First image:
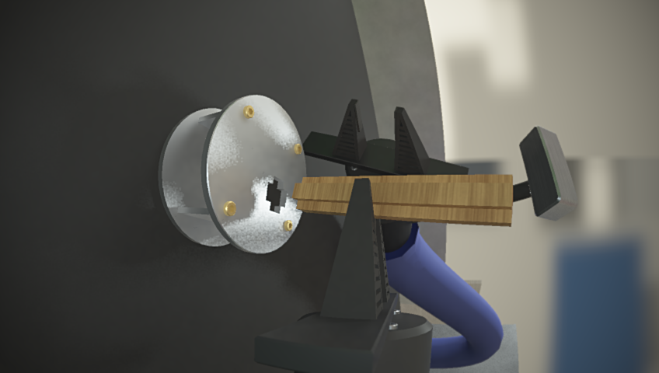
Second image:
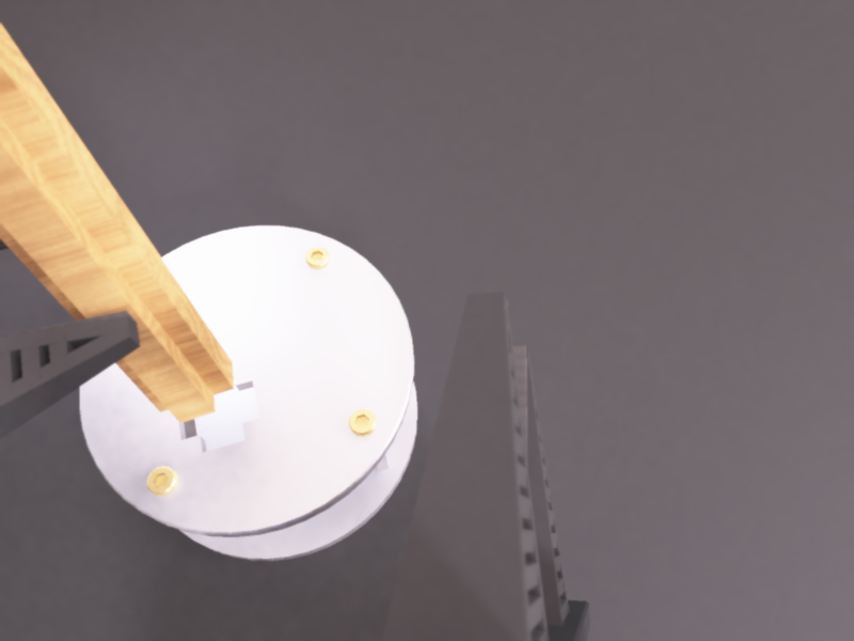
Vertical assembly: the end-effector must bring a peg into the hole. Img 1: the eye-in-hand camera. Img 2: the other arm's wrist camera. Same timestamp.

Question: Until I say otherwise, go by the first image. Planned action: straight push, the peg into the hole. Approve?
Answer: No. Swing the peg's tail end 2° up in the image and 15° away from the camera, pivoting on its leading end. Move the peg 0.9 mm towards the camera. Then push it straight in.
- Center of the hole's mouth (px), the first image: [276, 195]
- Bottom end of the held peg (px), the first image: [304, 195]
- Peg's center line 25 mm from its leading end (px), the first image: [343, 196]
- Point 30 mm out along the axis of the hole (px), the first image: [326, 194]
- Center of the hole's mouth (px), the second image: [217, 409]
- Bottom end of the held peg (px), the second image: [197, 386]
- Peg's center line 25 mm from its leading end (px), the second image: [140, 314]
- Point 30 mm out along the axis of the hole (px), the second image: [175, 358]
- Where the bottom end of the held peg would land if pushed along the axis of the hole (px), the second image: [219, 412]
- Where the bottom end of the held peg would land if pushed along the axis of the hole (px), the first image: [277, 195]
